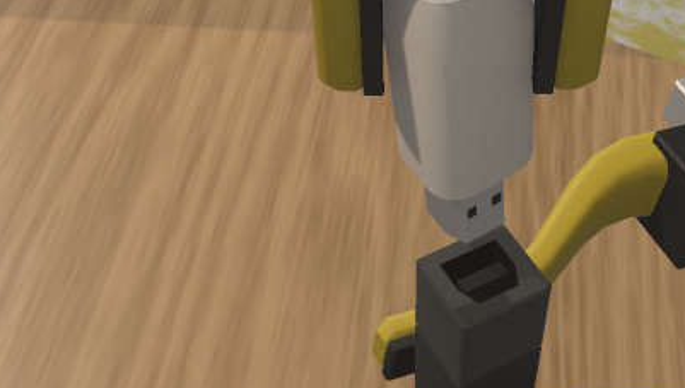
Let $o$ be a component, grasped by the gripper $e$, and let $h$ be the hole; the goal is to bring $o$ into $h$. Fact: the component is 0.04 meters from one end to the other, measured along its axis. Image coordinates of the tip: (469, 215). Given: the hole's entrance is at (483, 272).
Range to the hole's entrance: 15.5 cm
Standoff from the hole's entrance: 6.7 mm
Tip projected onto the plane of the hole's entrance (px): (467, 249)
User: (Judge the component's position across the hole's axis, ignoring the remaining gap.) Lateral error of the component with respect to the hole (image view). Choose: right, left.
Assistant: Left
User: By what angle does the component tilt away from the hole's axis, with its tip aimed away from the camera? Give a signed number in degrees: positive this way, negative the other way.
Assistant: 3
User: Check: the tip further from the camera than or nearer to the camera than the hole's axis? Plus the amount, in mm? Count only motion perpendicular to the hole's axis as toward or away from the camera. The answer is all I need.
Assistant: 3.6 mm further
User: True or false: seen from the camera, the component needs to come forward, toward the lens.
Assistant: True
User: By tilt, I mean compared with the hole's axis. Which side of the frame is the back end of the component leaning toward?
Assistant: Left
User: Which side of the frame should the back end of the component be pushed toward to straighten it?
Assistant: Right
